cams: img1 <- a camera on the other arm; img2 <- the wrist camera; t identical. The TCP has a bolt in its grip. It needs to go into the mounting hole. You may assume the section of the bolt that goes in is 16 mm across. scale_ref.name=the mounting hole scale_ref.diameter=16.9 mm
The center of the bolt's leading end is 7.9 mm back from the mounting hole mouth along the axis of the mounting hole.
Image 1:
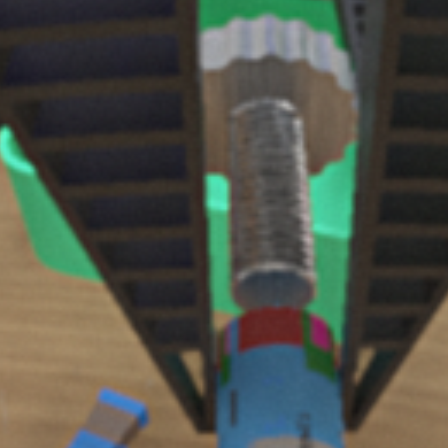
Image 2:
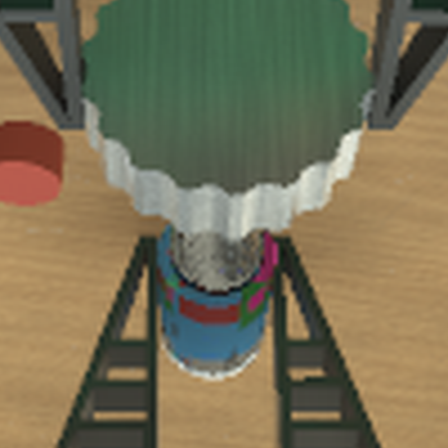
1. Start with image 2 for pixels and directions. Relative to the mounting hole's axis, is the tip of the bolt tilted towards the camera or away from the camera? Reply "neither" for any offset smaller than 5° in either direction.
neither

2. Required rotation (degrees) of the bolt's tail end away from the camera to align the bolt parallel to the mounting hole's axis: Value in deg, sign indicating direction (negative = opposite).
2.1

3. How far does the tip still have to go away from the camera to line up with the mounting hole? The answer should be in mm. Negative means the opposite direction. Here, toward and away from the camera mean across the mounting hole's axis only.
3.3

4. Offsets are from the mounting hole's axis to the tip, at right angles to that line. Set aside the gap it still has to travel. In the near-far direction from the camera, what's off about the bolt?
It's too near the camera.
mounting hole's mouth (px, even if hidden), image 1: (275, 341)
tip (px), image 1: (273, 294)
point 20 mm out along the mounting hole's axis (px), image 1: (271, 256)
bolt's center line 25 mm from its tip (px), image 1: (268, 192)
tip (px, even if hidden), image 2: (217, 248)
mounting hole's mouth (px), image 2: (216, 252)
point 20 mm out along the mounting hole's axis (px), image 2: (219, 196)
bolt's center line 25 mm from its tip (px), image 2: (221, 179)
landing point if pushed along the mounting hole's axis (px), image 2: (216, 268)
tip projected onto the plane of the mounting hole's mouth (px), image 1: (275, 329)

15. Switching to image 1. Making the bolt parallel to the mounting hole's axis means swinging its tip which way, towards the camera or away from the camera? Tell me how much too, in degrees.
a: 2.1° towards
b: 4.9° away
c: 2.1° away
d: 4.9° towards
a

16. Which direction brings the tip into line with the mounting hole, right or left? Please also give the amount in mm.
0.0 mm
